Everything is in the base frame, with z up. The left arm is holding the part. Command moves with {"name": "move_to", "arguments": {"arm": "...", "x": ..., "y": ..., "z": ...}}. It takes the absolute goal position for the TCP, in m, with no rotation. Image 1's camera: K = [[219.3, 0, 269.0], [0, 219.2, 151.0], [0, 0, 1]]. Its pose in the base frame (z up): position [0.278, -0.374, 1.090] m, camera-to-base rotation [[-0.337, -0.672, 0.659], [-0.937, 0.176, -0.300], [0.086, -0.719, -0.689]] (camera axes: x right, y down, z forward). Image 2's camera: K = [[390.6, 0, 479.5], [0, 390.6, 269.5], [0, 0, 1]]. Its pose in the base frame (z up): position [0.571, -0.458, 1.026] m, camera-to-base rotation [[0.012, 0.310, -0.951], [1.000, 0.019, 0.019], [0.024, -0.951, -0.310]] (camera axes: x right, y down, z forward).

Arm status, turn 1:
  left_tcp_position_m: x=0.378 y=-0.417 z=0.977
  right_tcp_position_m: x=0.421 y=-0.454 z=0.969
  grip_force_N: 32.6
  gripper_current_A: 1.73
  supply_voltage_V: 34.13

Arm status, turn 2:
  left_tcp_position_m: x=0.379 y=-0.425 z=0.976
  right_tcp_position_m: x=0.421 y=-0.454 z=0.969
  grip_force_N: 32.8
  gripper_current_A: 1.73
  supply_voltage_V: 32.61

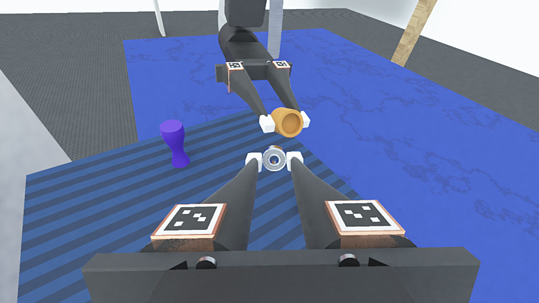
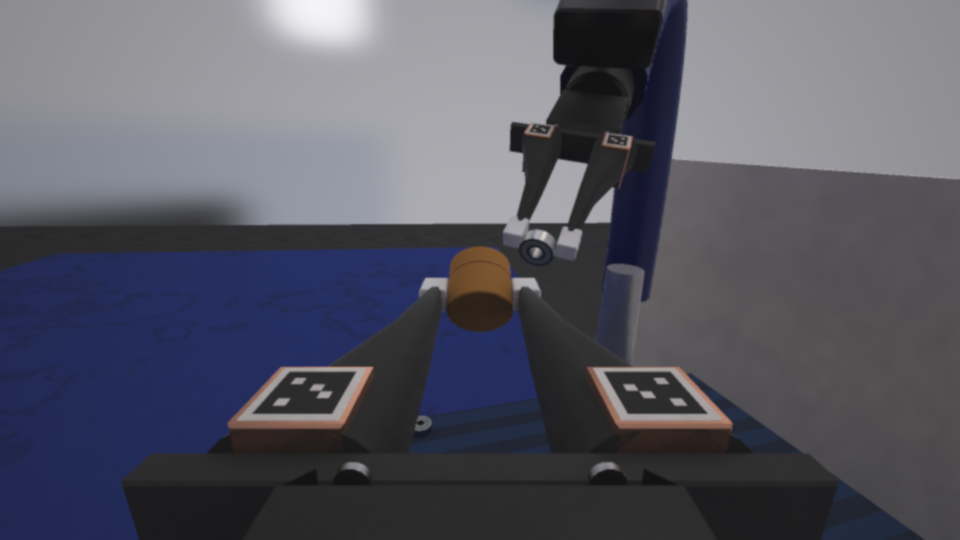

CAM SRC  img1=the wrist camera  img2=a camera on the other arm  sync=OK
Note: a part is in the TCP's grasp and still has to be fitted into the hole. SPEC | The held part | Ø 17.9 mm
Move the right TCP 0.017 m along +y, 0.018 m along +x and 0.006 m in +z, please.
{"name": "move_to", "arguments": {"arm": "right", "x": 0.439, "y": -0.437, "z": 0.975}}

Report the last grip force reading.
32.8 N

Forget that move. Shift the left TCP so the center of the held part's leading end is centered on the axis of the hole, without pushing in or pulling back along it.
{"name": "move_to", "arguments": {"arm": "left", "x": 0.387, "y": -0.453, "z": 0.991}}

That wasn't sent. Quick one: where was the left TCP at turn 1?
x=0.378 y=-0.417 z=0.977
